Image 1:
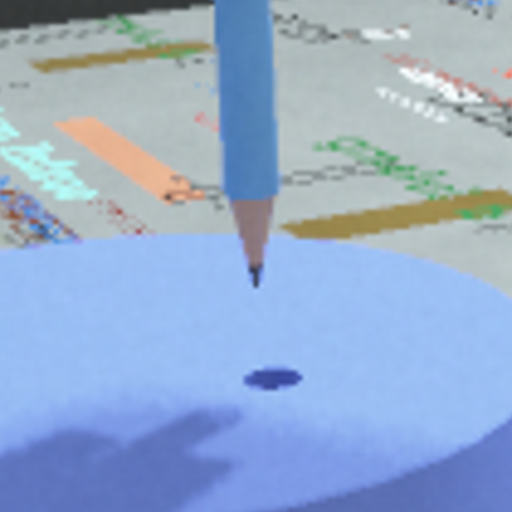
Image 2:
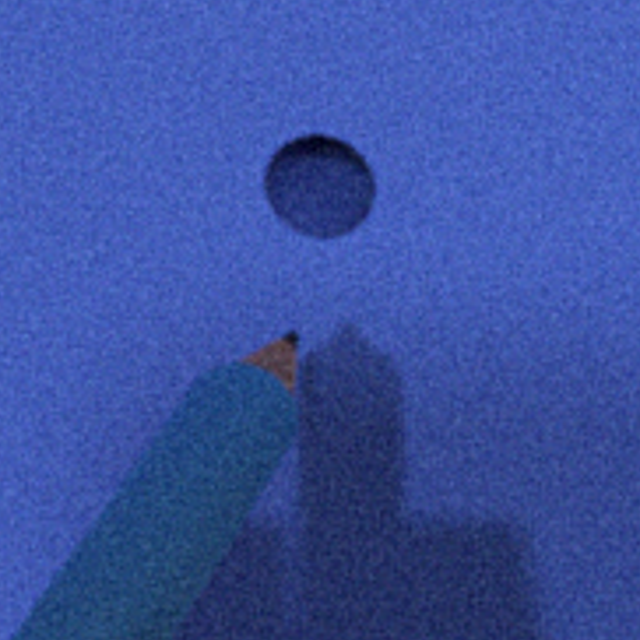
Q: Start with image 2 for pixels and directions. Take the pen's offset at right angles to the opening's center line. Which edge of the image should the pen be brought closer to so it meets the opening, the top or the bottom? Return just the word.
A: top
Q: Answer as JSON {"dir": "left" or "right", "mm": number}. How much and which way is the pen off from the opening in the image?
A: {"dir": "right", "mm": 2}
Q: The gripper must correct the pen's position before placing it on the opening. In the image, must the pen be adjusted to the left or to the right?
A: To the left
